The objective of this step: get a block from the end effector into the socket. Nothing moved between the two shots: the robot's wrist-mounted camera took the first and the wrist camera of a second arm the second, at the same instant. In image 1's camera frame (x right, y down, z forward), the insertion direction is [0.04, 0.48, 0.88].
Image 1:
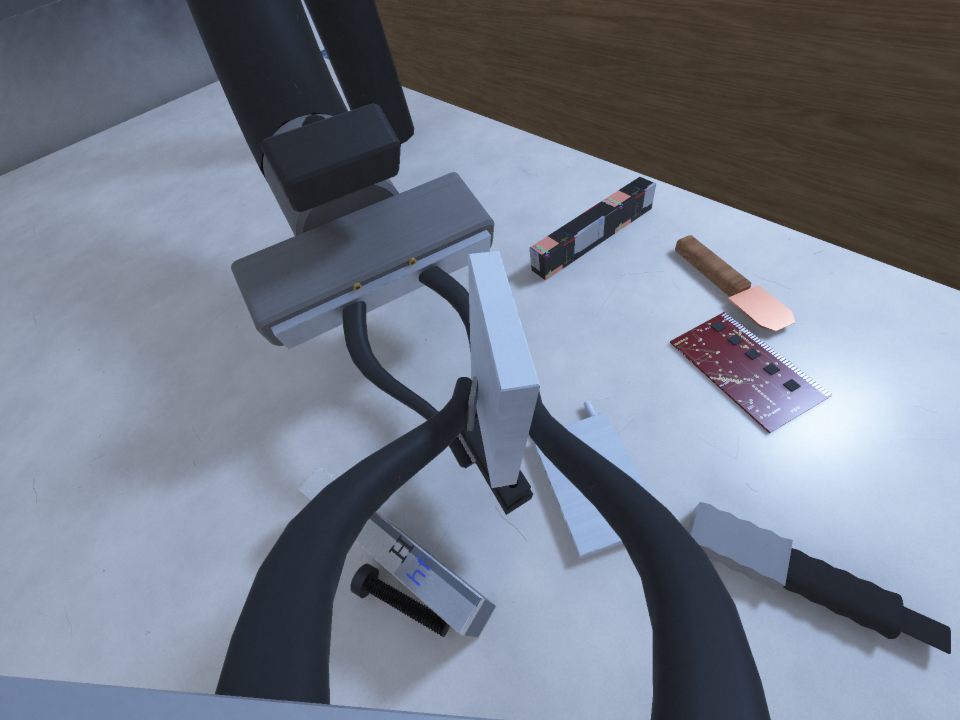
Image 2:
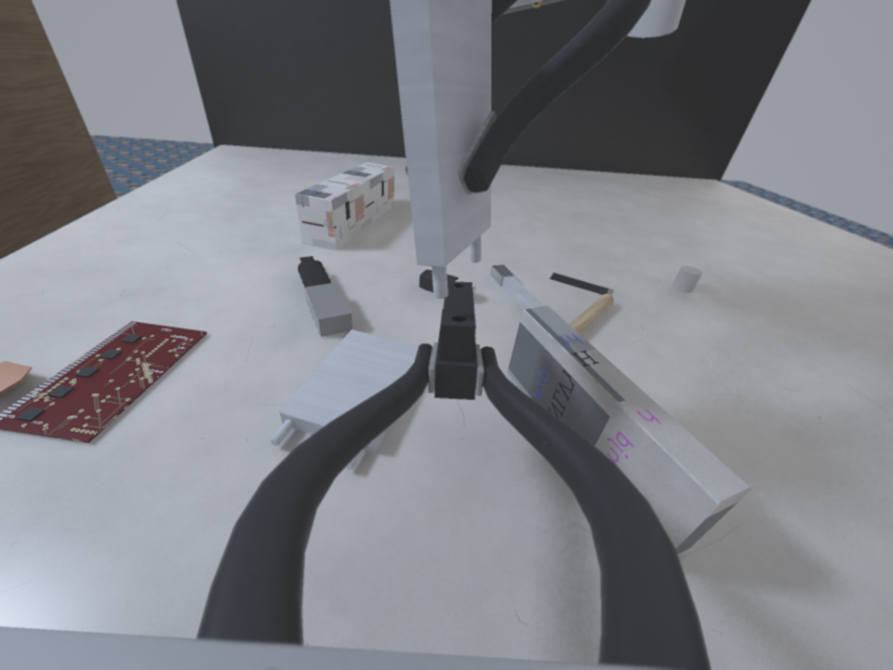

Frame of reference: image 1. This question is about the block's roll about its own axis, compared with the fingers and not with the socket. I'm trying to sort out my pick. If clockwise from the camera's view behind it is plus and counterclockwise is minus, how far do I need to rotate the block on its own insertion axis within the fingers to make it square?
14°
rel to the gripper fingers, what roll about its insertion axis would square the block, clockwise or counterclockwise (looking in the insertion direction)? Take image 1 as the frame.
clockwise
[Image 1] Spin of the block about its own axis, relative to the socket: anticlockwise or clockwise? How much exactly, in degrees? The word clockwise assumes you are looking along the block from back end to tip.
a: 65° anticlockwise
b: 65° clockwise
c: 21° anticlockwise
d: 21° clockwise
d
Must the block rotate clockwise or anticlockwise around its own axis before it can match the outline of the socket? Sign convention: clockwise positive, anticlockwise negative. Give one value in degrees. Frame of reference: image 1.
-21
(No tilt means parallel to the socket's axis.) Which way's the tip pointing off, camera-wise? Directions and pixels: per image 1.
Toward the camera.
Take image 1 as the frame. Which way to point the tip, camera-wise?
Away from the camera.
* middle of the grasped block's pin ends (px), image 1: (491,441)
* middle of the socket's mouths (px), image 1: (491,447)
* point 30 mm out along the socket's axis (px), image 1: (490,424)
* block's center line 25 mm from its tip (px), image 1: (492,413)
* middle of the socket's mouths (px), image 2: (459,300)
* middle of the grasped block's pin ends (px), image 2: (460,277)
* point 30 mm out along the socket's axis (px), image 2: (463,217)
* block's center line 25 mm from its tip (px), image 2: (457,206)
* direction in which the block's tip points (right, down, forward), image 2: [0.06, 0.86, 0.50]
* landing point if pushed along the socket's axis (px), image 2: (458,300)
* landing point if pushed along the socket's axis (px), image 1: (491,447)
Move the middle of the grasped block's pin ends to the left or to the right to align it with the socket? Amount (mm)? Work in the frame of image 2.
0 mm
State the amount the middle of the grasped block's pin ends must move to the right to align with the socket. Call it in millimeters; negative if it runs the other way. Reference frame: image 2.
0
